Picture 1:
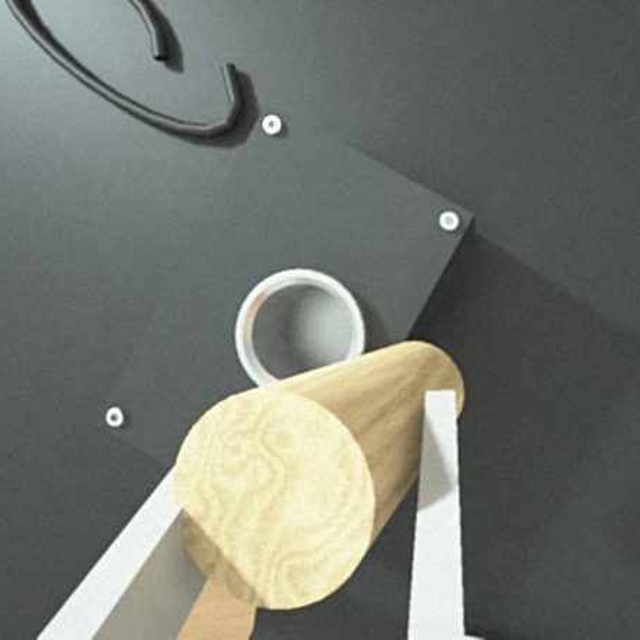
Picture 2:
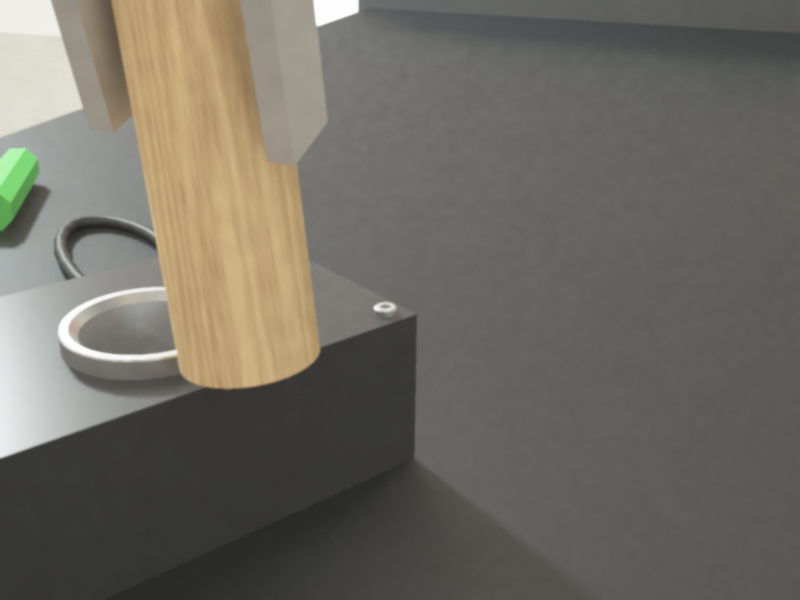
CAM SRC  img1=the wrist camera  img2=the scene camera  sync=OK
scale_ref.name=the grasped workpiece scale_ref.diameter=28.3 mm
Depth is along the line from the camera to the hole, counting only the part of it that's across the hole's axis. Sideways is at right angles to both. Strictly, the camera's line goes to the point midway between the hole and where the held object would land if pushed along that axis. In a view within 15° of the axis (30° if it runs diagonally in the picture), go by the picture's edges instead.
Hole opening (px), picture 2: (147,320)

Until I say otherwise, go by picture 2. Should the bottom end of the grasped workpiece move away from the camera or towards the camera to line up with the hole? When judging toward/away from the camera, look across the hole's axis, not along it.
Away
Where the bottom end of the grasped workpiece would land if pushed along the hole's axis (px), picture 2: (251,378)
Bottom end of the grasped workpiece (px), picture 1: (414,391)
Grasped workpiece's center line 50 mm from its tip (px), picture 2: (211,110)

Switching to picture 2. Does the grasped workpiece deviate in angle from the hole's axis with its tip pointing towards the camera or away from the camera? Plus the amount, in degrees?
Towards, 4 deg

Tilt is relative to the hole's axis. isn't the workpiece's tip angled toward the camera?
yes
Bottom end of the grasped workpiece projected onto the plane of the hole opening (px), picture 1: (416,388)
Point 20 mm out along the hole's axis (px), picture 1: (271,340)
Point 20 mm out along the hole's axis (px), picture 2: (139,238)
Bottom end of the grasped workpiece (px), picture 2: (250,356)
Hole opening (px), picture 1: (299,335)
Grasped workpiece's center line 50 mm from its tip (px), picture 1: (351,438)

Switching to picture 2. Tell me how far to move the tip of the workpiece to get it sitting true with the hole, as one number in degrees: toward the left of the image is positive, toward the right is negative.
5°

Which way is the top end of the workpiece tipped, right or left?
It's tipped left.

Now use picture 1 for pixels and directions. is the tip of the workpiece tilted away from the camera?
no

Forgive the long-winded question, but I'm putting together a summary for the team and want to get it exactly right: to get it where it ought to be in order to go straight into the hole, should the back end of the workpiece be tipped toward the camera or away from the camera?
Toward
